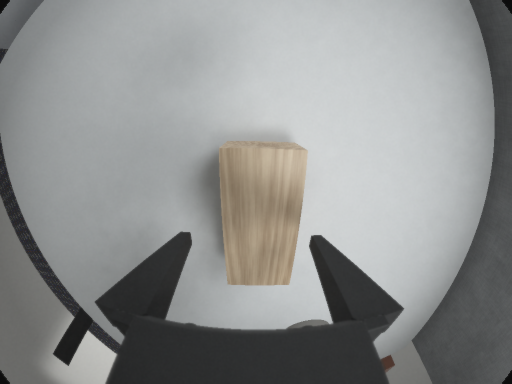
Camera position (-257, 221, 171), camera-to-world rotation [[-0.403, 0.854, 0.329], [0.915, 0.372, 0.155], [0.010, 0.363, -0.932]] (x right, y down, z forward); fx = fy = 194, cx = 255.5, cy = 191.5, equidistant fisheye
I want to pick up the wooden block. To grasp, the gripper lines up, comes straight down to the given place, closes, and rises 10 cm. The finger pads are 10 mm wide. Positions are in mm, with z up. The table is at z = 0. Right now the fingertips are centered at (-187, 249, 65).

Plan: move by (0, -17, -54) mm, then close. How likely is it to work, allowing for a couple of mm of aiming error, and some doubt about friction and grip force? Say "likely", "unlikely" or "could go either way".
unlikely

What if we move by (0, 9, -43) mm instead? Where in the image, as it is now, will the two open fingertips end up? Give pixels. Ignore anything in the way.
(214, 213) and (305, 215)

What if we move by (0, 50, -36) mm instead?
(257, 234) and (343, 233)

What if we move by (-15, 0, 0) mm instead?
(196, 220) and (321, 223)

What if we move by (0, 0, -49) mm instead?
(206, 206) and (296, 209)

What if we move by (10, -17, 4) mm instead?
(164, 242) and (282, 248)

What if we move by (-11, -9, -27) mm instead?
(193, 202) and (298, 205)

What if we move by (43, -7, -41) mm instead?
(186, 243) and (270, 247)
